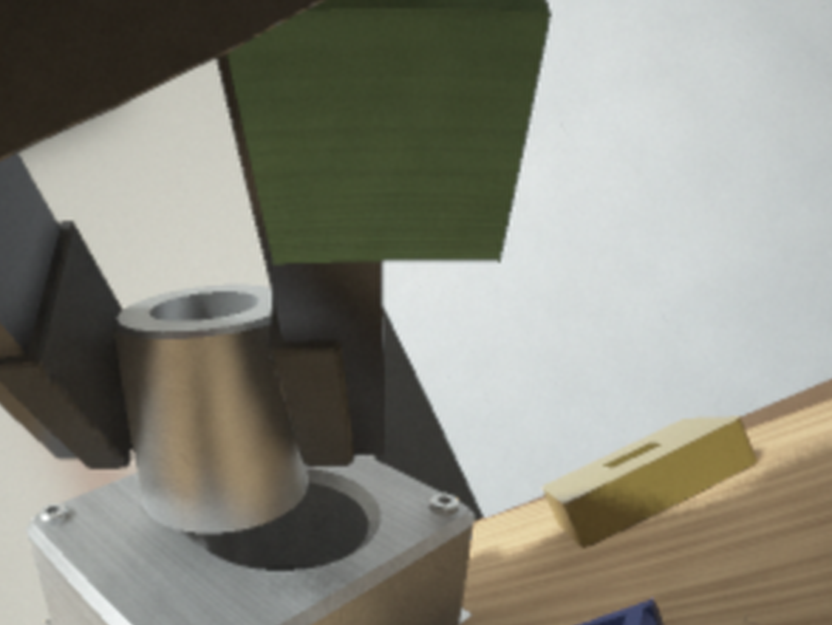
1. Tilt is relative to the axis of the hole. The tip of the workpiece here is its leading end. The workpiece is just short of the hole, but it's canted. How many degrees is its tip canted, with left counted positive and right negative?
-3°
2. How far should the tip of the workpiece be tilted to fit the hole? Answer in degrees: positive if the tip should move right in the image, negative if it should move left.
-3°
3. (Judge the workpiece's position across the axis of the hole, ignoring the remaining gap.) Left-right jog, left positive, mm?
-10.0 mm
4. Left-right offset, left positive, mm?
10.0 mm
